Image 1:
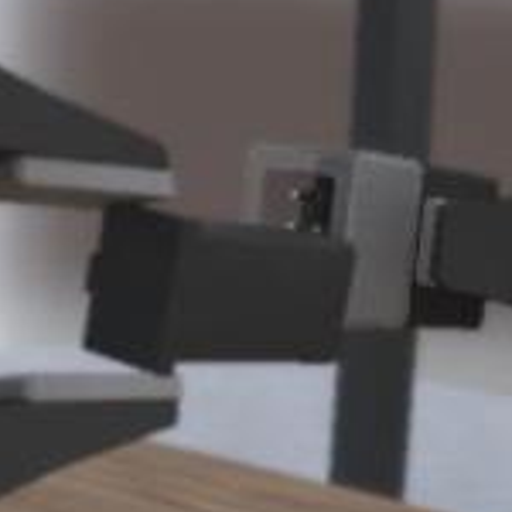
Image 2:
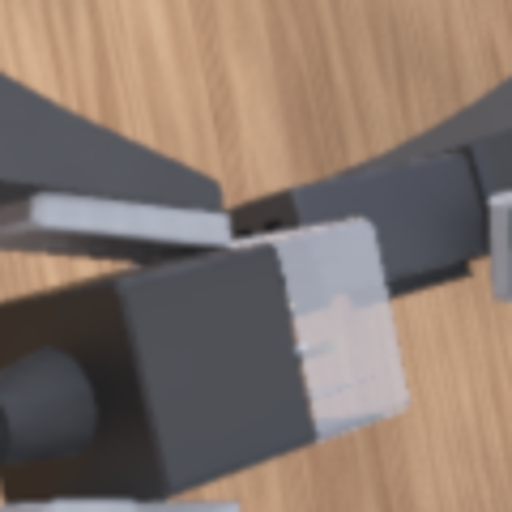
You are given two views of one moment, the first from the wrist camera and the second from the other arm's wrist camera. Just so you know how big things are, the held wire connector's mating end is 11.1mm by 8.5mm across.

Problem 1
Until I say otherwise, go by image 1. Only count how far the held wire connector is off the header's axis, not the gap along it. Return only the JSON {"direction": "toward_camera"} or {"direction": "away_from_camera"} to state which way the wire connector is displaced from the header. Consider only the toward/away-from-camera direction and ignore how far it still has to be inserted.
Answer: {"direction": "toward_camera"}
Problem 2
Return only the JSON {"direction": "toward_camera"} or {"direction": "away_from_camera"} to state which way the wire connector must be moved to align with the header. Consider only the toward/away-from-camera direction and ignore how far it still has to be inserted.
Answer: {"direction": "away_from_camera"}
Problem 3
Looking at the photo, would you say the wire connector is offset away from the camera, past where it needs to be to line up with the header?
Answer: No
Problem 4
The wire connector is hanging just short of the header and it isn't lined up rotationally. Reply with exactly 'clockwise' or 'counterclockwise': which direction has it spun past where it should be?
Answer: clockwise
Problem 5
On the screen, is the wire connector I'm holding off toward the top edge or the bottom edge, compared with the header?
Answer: bottom
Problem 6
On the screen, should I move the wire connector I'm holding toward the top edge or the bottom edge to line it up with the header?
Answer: top
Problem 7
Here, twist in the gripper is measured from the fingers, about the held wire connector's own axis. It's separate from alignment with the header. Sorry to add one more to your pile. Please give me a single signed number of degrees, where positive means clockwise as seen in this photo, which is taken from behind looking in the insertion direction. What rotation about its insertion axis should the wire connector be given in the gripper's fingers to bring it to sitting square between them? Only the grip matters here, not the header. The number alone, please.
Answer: -17.3
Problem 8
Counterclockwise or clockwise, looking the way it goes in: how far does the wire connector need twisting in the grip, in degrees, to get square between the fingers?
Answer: counterclockwise, 17.3 degrees
